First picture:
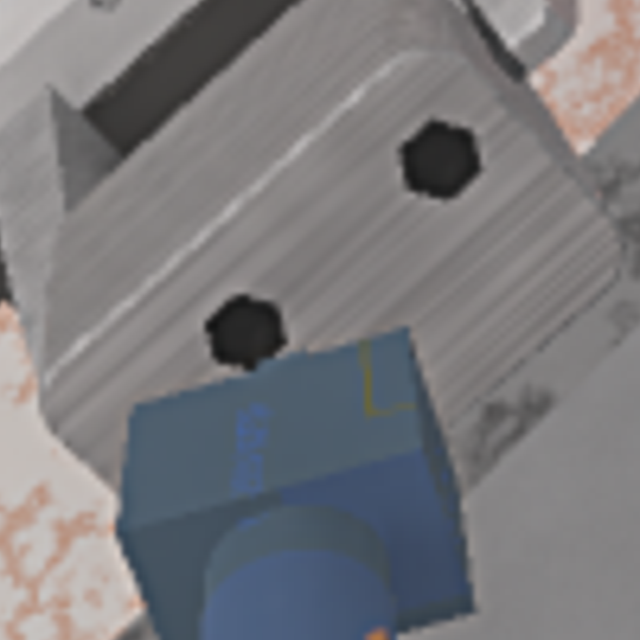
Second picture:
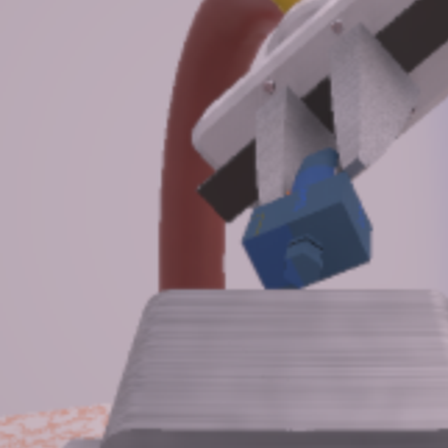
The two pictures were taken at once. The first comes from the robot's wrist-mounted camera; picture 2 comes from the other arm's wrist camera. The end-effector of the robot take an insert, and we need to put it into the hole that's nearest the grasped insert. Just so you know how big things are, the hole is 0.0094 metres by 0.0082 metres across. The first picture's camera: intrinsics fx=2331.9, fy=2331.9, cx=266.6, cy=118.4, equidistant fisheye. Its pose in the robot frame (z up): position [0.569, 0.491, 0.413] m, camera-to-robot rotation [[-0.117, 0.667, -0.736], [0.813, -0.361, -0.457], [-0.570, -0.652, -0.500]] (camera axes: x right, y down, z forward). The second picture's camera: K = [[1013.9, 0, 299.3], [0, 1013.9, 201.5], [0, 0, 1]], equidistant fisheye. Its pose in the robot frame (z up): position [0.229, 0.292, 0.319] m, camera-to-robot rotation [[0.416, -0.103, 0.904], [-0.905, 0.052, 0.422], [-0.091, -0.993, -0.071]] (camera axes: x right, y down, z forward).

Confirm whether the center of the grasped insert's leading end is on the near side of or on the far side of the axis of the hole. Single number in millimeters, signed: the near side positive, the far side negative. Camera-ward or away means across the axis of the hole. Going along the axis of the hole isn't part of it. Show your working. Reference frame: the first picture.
The first picture: tip at (295, 389), hole at (246, 333)
The second picture: tip at (301, 270), hole at (335, 342)
Let g be the gap along the axis, d the offset away from the first picture's camera, and s the offset to the right in the first picture
s ≈ 4.0 mm
In the first picture it looks 5.8 mm out along the axis: 0.37 g + 0.93 d - 0.02 s = 5.8
In the second picture it looks 16.1 mm out along the axis: 0.46 g - 0.76 d - 0.45 s = 16.1
Solving: g = 29.8 mm, d = -5.5 mm
Final answer: 5.5
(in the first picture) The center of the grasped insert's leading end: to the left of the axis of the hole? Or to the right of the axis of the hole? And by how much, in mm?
4.0 mm right
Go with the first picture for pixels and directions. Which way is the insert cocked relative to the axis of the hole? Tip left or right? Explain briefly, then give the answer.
Tip at (295, 389)
30 mm back along its center line: (296, 552)
If it were straight, that would be at (319, 533)
The difference has a component of 25.0 px left
At about 12.34 px/mm, that's 25.0 / 12.34 = 2.0 mm
Its tail end leans asin(2.0 / 30) = 4° that way, so its tip points right
Final answer: Right
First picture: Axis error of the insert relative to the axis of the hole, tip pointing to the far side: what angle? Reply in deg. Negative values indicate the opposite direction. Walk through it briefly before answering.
If it were straight, the insert would be seen about 23° from end-on
It's seen about 26° from end-on
Its tail end leans 26 - 23 = 3° to the far side, so its tip points to the near side
Final answer: -3
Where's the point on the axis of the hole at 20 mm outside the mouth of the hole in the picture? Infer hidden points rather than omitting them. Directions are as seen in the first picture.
(255, 408)
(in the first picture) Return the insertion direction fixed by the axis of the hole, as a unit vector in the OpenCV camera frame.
[-0.05, -0.28, 0.96]
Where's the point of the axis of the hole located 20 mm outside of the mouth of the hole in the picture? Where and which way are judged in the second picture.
(332, 298)
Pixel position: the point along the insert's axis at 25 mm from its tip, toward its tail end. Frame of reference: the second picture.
(310, 229)
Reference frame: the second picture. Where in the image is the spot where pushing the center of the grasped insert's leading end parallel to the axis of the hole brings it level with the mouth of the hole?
(301, 332)
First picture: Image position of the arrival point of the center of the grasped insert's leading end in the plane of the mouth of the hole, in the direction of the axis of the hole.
(276, 279)
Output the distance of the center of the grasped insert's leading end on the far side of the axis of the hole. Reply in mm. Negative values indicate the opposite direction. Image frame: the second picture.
-2.5
